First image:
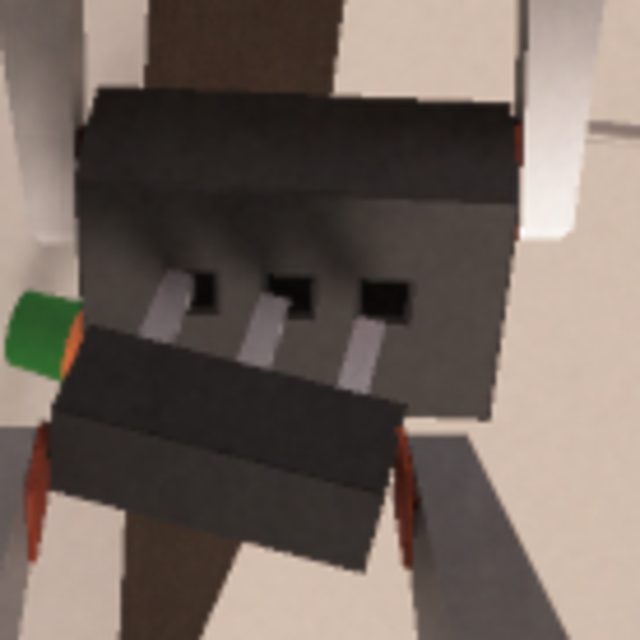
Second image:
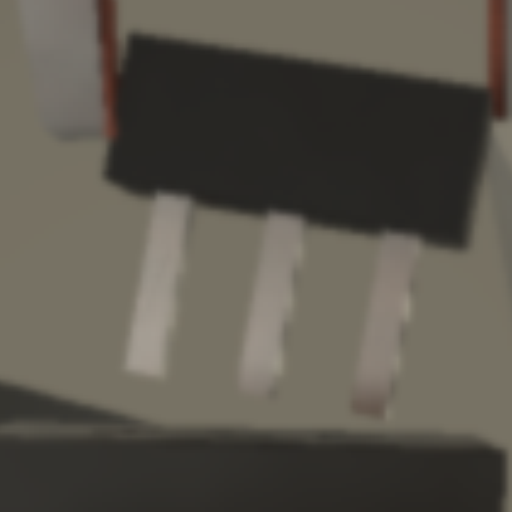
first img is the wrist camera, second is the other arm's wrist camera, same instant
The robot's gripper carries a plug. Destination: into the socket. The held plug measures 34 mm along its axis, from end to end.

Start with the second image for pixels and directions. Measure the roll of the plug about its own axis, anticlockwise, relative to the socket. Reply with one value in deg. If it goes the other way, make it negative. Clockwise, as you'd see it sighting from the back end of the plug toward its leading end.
-7.3
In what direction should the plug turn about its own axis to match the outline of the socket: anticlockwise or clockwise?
anticlockwise
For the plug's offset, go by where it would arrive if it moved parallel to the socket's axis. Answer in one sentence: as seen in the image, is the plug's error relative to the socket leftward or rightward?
Its error is rightward.
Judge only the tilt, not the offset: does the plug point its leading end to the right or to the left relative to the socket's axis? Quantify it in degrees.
left, 9.1°
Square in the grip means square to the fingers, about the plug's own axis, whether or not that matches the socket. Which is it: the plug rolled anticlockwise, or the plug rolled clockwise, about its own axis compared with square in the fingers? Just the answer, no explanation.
clockwise
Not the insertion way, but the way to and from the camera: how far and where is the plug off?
2 mm too close to the camera
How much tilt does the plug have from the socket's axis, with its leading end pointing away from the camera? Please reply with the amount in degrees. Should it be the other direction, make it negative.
-0.3
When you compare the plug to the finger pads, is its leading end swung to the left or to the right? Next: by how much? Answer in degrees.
left, 12.6°
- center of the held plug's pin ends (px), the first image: (273, 307)
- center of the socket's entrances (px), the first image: (288, 297)
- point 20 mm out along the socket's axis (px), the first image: (280, 400)
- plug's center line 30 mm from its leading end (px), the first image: (217, 470)
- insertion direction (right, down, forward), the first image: [0.08, -0.65, 0.76]
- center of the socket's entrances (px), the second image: (239, 434)
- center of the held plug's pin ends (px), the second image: (255, 394)
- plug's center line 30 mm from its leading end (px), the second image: (308, 106)
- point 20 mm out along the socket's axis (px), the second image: (244, 242)
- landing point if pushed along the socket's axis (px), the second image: (254, 435)
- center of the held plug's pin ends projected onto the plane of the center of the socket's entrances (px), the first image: (275, 286)
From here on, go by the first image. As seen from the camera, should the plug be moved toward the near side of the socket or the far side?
far
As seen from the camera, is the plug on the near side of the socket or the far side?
near
